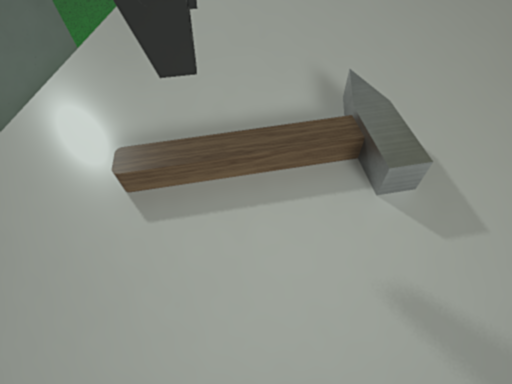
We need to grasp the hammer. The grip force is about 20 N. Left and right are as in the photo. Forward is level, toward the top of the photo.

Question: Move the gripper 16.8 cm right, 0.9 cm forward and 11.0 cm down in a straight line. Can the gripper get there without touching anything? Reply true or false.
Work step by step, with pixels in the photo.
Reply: Path of the gripper's tip: (181, 37) to (426, 163)
Height above the table: 10.2 cm to -0.8 cm
After 13.4 cm, a finger hits the hammer at (388, 166).
Answer: false
